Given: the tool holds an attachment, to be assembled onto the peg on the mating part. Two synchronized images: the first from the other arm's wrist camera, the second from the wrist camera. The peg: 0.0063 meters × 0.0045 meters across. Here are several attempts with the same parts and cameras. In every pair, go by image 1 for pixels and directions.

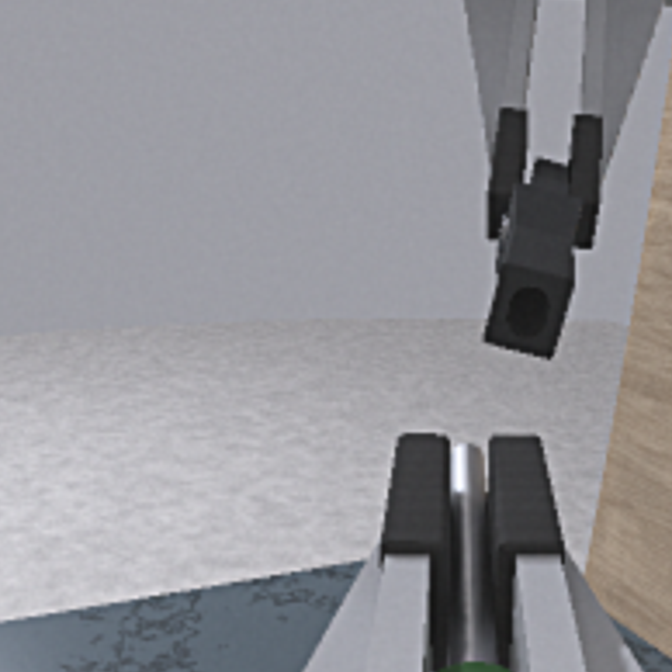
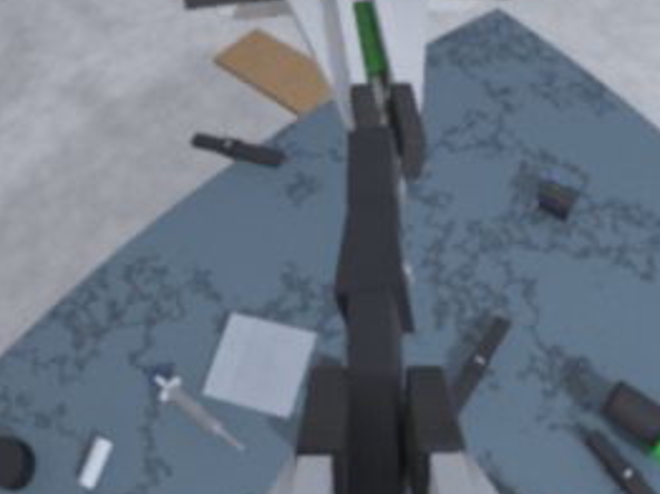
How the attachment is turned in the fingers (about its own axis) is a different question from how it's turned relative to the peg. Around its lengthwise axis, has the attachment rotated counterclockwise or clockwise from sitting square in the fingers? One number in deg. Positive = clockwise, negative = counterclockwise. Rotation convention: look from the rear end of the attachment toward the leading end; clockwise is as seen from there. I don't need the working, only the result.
-10

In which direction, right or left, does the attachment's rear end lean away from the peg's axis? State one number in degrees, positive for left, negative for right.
-7

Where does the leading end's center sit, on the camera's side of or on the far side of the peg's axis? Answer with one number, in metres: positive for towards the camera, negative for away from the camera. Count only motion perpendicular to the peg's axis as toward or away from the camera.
0.0193

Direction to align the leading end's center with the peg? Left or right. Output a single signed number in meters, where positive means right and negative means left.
-0.0100

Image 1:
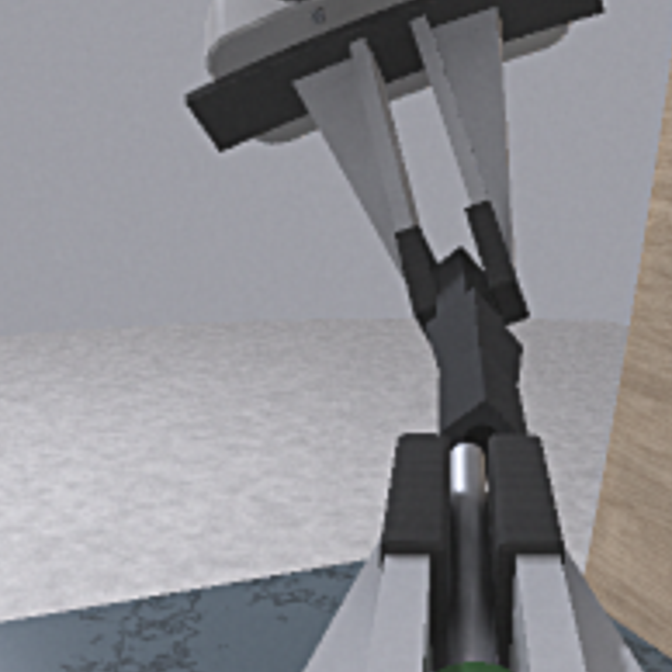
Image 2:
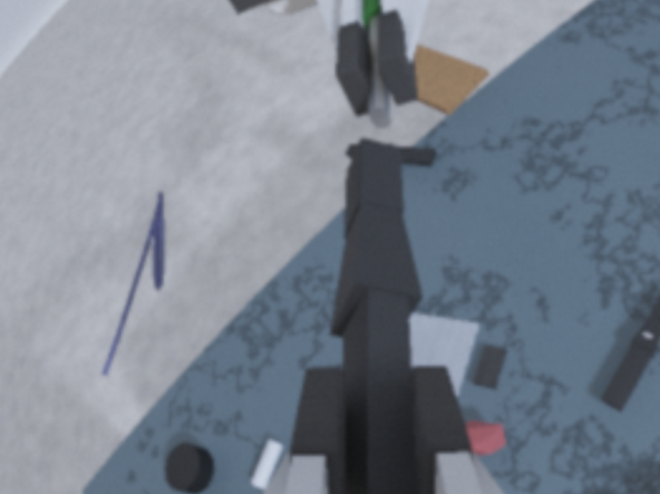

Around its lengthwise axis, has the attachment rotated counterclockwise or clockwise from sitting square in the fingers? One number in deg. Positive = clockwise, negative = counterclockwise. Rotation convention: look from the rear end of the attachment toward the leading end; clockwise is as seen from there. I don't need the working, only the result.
19

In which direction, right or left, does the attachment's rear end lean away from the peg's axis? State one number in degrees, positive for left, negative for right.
1

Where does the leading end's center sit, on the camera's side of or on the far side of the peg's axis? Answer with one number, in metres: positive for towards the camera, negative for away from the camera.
-0.0023

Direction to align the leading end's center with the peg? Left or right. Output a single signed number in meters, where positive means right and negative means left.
-0.0026
